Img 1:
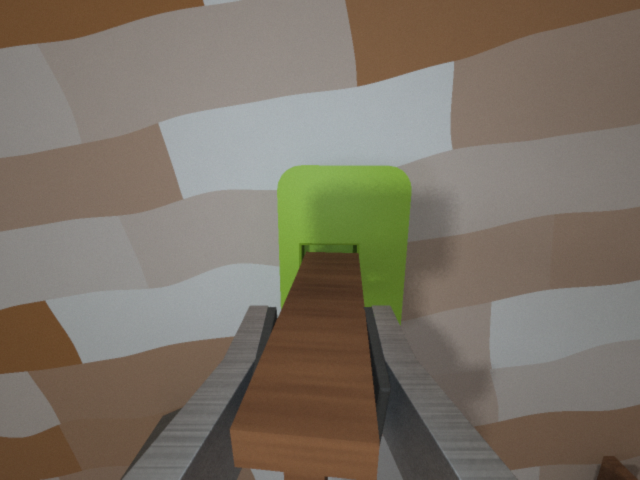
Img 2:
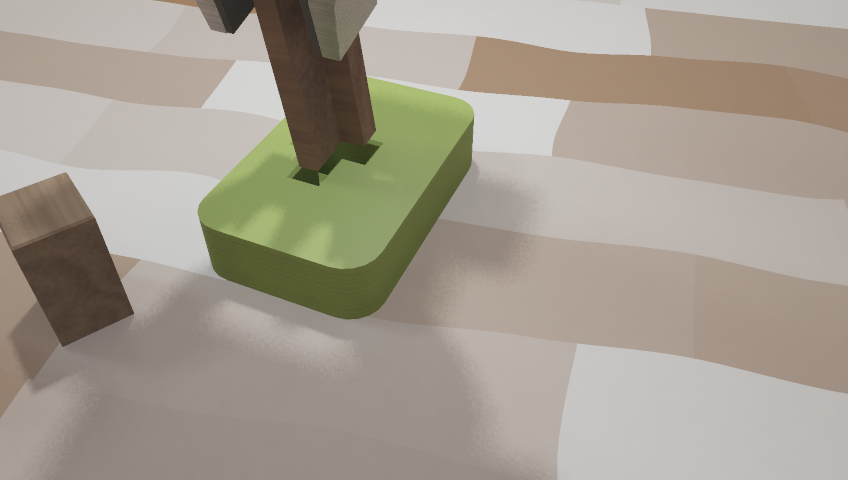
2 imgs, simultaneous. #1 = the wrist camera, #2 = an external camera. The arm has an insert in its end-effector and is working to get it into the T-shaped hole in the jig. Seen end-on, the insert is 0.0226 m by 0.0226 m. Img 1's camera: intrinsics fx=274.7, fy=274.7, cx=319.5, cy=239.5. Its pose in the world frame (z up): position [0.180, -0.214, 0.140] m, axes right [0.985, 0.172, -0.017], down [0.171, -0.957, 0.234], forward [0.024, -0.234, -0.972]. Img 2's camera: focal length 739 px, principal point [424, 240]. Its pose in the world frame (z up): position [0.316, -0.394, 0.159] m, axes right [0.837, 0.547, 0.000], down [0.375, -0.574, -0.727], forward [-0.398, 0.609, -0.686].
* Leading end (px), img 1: [331, 276]
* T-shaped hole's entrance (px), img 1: [328, 272]
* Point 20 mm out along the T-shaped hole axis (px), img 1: [329, 290]
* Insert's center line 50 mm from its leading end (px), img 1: [321, 354]
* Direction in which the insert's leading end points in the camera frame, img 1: [0.10, -0.29, 0.95]
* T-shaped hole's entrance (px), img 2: [325, 156]
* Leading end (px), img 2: [327, 146]
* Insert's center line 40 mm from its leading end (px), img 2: [298, 27]
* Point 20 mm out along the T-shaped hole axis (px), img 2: [318, 101]
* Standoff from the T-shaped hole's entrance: 4.5 mm
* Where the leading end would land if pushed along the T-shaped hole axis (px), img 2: [328, 158]
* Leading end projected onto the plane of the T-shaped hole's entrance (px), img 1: [331, 272]

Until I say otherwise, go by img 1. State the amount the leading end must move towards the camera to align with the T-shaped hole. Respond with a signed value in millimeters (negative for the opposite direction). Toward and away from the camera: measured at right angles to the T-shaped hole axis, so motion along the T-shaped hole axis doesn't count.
+0.4

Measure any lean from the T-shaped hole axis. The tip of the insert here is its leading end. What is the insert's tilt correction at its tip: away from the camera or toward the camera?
The tip needs 3° away from the camera.

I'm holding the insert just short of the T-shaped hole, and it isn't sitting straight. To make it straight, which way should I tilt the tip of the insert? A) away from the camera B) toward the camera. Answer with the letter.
A

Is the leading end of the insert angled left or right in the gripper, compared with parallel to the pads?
Right

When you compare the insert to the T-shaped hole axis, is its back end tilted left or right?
Left

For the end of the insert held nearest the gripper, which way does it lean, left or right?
left
